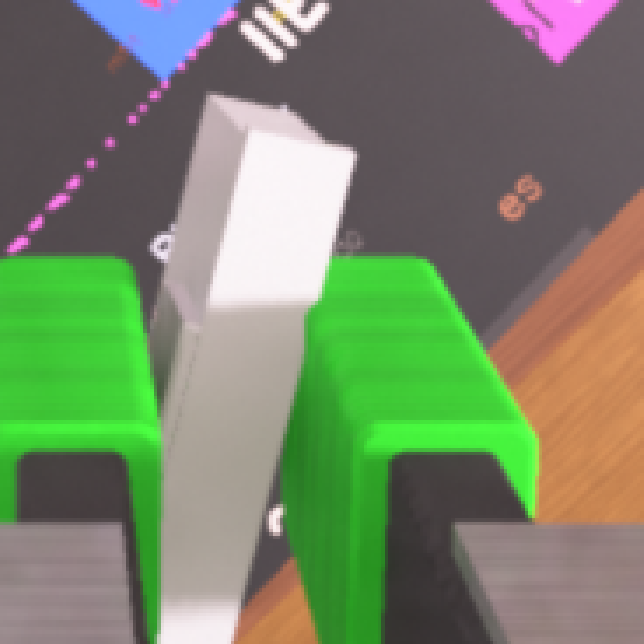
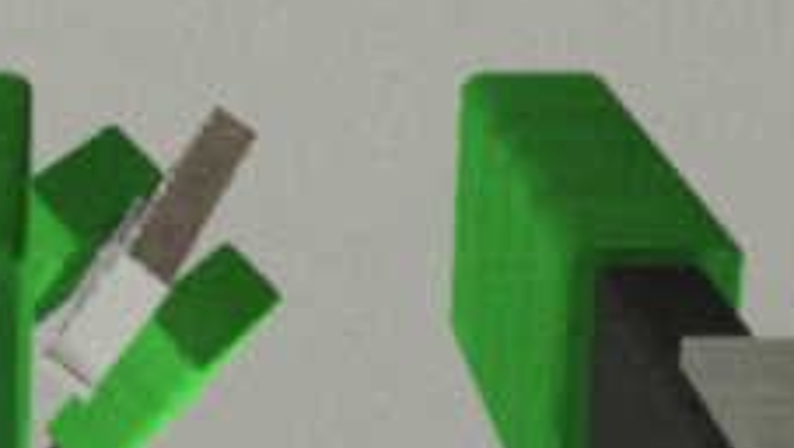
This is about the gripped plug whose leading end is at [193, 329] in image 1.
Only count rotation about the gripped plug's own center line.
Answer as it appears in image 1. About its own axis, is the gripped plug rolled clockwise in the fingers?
Yes

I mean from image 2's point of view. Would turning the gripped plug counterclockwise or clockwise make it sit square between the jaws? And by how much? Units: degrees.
Clockwise, 13°

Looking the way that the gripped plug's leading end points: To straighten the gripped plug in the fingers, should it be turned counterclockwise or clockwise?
Counterclockwise

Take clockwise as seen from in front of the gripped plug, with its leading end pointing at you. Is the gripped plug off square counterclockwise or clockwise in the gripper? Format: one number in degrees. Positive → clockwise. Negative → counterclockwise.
-13
